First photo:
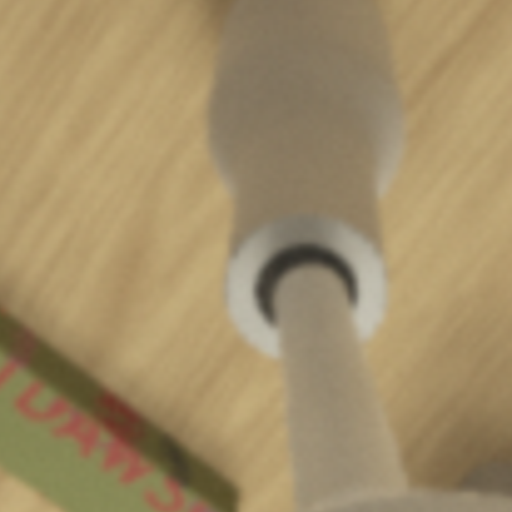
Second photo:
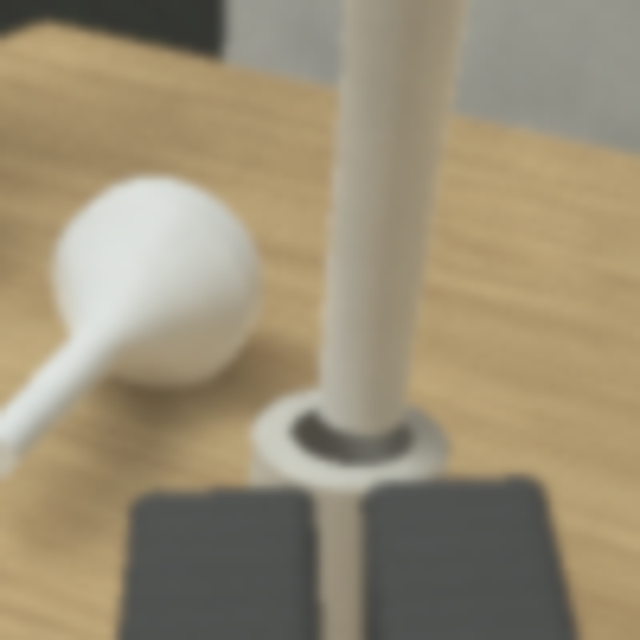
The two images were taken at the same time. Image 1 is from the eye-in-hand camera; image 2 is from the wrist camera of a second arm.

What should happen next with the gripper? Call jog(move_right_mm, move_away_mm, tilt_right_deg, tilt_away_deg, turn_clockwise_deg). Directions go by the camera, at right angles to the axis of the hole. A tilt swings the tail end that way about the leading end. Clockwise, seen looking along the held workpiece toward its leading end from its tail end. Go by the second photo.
jog(-0.6, 0.3, -1, 5, 0)
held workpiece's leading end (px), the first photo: (310, 298)
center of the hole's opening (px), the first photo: (306, 292)
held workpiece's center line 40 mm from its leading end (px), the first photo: (354, 507)
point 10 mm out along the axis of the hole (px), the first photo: (306, 333)
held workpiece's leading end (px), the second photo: (360, 409)
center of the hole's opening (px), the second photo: (351, 434)
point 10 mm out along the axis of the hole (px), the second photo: (360, 336)
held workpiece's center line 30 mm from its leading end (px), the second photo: (394, 106)
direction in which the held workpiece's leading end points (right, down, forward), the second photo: [-0.09, 0.87, 0.48]
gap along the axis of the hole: 2.8 mm
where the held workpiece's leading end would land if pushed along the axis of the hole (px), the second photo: (358, 436)
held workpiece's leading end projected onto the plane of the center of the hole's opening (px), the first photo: (310, 287)
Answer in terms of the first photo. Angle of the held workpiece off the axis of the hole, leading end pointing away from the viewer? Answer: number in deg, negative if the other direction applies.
0
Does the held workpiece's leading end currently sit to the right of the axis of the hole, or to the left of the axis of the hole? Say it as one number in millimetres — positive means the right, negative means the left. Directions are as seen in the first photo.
+0.4
